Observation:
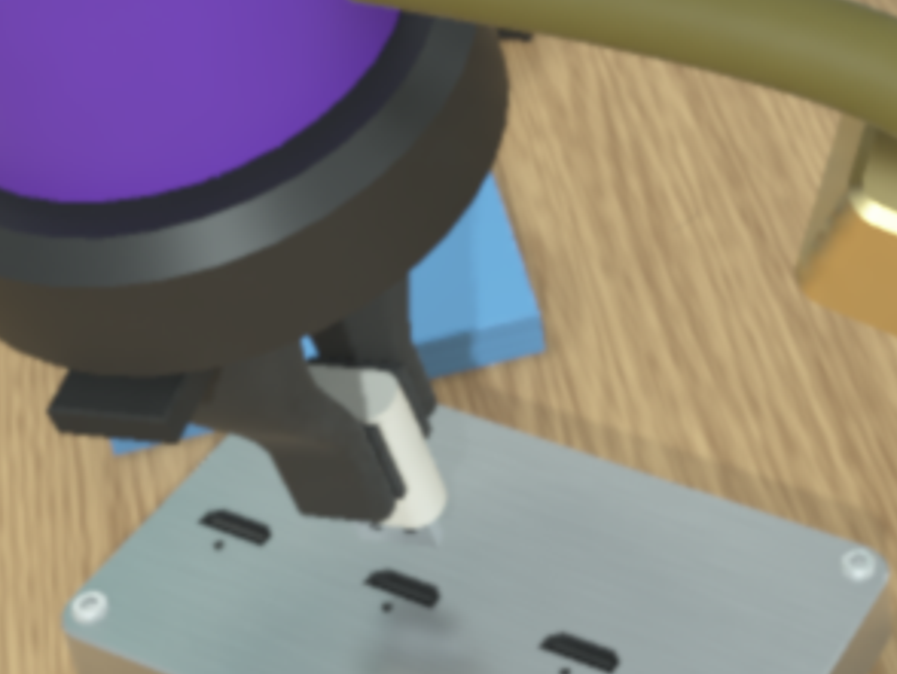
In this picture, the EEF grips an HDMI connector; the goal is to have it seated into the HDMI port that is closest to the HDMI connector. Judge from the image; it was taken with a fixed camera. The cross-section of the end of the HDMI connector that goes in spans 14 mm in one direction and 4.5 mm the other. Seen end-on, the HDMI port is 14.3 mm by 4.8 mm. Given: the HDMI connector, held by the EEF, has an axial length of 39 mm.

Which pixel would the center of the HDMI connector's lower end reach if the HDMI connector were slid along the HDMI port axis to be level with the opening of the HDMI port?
(412,575)

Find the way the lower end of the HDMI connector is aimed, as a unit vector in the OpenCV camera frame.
[0.12, 0.72, 0.69]

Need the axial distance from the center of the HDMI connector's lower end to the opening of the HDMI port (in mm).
10 mm

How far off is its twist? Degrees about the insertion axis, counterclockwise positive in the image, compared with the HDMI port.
+13

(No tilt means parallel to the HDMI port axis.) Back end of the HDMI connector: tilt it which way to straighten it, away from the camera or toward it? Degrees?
Away from the camera, 8°

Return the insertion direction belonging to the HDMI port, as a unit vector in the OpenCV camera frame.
[0.02, 0.83, 0.56]

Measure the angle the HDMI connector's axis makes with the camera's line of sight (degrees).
39°

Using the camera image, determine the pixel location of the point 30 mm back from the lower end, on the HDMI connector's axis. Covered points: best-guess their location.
(355,426)

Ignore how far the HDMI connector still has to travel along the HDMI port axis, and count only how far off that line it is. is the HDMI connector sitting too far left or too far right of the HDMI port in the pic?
too far right

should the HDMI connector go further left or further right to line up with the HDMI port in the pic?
further left

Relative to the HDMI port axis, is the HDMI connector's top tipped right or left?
left

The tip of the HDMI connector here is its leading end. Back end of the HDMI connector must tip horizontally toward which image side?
Right

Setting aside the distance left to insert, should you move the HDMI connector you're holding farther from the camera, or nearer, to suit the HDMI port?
Nearer

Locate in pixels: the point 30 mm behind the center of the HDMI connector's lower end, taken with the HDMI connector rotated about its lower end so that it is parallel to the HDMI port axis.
(379,401)

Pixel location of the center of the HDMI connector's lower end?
(404,532)

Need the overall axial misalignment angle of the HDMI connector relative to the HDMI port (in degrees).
11°
